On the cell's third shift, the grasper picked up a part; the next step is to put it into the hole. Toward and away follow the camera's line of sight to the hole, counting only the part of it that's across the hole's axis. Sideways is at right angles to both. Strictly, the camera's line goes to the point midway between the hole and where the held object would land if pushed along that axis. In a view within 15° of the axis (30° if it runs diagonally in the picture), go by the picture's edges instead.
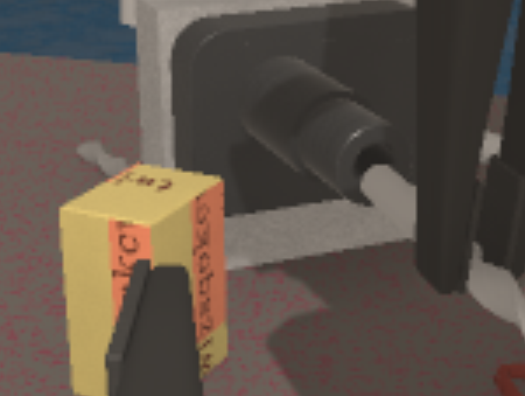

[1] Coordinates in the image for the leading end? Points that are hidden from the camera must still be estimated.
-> (375, 179)

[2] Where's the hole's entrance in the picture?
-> (375, 166)

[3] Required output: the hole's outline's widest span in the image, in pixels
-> 43 px

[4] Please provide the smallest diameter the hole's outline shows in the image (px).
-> 36 px

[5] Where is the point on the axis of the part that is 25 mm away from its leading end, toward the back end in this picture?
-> (436, 234)

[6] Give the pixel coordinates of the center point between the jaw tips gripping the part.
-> (468, 276)

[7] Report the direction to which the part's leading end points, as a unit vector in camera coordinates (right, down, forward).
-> [-0.41, -0.46, 0.79]

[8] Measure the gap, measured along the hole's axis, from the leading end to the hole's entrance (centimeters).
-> 0.30 cm

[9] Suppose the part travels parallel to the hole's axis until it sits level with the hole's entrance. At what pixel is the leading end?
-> (369, 174)

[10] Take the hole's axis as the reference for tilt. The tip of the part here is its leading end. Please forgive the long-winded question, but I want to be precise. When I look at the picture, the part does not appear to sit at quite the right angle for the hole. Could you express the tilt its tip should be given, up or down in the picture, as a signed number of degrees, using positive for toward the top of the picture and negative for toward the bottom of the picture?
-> -4.5°

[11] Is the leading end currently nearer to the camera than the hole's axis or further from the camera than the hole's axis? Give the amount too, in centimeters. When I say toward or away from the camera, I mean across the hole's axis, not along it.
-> 0.00 cm

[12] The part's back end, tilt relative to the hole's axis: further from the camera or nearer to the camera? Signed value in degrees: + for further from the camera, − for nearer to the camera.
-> 7.6

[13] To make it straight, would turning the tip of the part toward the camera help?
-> No

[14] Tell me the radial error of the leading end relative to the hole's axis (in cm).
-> 0.24 cm
